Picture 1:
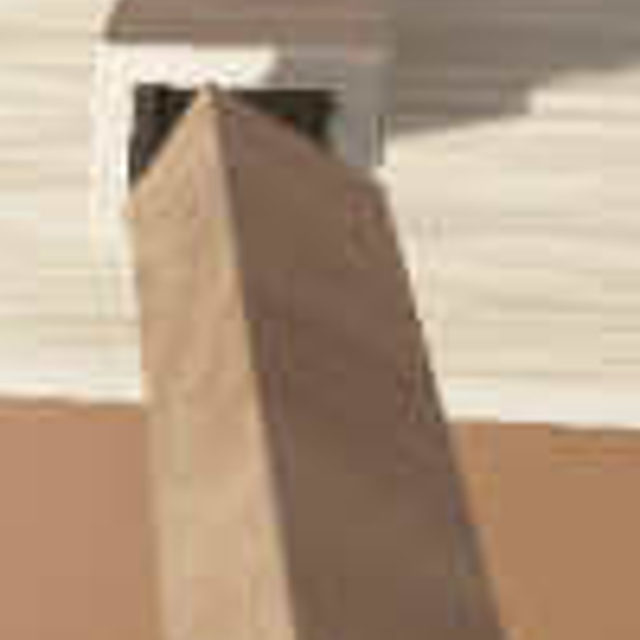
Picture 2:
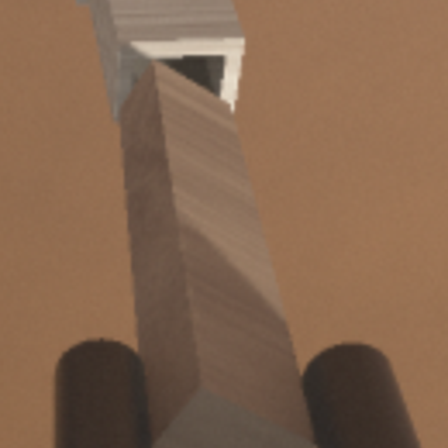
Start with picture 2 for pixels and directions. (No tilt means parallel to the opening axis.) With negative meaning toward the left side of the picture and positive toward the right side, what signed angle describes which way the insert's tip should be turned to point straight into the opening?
-2°
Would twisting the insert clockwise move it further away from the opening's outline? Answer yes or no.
Yes
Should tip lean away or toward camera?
toward
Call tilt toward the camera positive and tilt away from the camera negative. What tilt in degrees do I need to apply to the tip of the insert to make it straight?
+13°
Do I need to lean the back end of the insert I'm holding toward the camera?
No.
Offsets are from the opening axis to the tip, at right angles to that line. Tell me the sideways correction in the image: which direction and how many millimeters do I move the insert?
Right, 2 mm
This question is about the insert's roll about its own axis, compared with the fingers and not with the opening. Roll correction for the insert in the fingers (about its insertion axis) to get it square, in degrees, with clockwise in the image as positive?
-30°
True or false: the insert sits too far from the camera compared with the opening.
False
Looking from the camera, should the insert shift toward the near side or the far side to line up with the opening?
Far side
